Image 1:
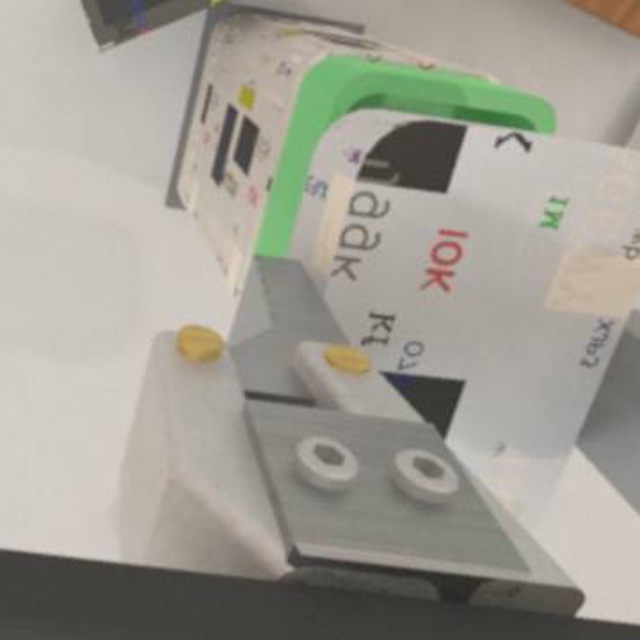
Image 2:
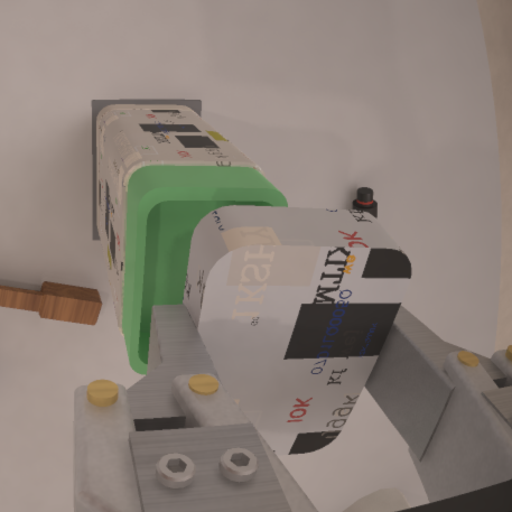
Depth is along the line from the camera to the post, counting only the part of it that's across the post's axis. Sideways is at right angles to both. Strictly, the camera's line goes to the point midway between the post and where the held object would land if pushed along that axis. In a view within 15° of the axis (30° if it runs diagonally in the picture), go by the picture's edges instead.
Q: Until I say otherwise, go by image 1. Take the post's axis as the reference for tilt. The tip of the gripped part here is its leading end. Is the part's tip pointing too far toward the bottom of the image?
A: Yes
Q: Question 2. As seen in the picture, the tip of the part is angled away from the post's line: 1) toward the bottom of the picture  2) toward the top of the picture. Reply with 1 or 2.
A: 1
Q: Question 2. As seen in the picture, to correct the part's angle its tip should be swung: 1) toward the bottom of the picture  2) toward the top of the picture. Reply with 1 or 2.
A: 2
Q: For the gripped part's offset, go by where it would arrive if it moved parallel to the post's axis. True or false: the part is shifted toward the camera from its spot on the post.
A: True
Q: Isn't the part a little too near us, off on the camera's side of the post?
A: Yes
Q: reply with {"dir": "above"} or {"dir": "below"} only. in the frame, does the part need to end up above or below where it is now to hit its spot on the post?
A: {"dir": "above"}
